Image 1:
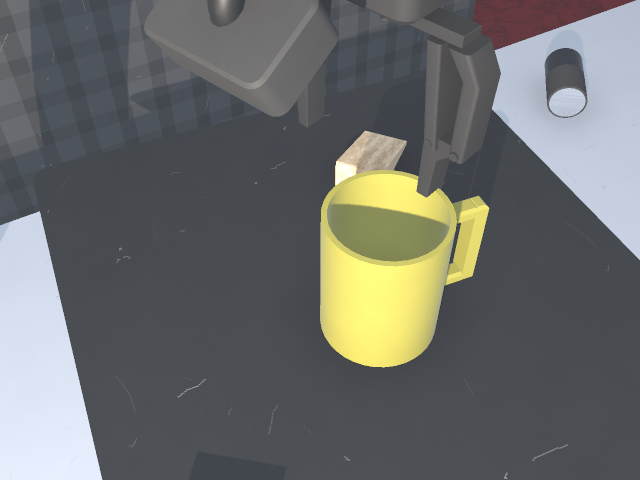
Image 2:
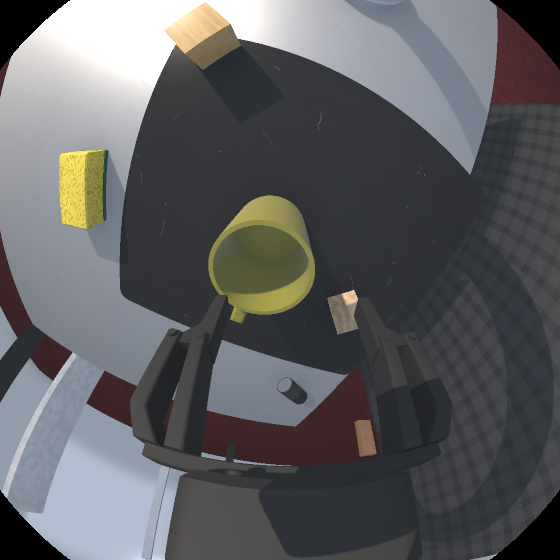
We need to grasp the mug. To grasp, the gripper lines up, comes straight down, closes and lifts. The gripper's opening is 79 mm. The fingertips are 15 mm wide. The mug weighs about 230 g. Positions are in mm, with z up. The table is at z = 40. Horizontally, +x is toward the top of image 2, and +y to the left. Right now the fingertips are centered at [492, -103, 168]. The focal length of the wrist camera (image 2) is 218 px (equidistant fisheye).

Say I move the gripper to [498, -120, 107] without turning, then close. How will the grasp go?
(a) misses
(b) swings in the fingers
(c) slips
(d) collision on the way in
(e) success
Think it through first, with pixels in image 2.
Open fingertips: [264, 254] and [356, 257]
Their height above the table: 67 mm
Way in: clear.
The fingers overlap it by 31 mm from their tips.
Width at the pads: 3 mm
Once gripped, the pads press on it head-on.
Weight: about 230 g
Center of mass: [264, 249], 40 mm horizontally from the middle of where it's gripped
The pads can hold that.
Answer: e
